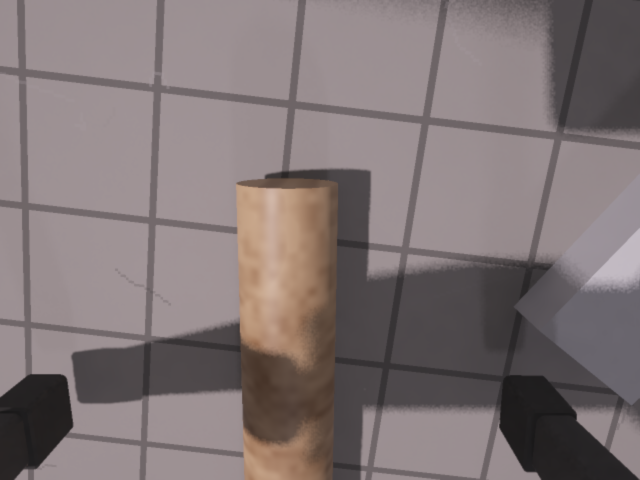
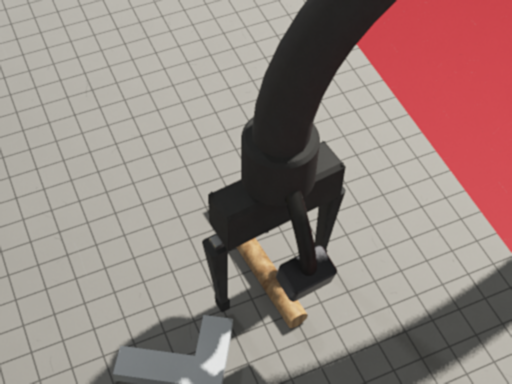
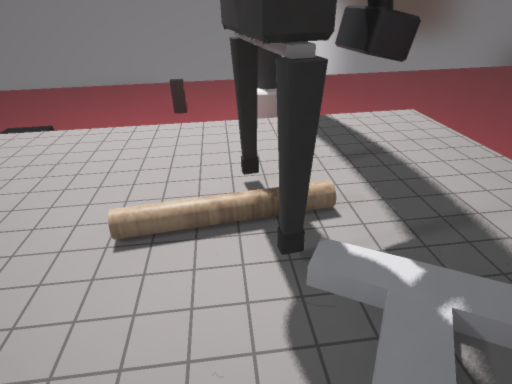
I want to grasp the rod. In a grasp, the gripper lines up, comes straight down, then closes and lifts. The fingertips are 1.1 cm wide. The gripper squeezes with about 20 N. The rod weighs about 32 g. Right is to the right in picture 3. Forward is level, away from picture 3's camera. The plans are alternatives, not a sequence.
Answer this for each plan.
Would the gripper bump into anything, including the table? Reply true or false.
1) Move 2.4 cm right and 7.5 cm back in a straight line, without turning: true
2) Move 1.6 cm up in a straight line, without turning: false
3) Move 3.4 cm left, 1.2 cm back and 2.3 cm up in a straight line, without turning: false
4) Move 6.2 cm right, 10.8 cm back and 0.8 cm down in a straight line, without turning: true
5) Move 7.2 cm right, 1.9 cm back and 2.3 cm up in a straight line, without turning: true
